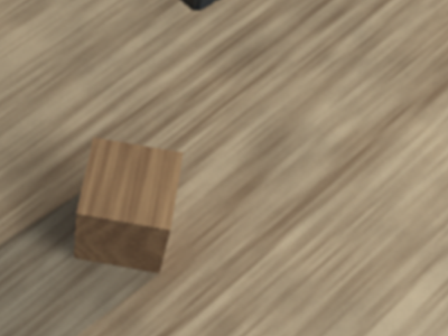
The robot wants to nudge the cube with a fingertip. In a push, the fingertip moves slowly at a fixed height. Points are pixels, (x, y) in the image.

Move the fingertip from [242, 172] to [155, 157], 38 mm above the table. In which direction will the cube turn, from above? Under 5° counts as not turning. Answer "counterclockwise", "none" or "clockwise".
counterclockwise

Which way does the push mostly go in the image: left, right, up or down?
left
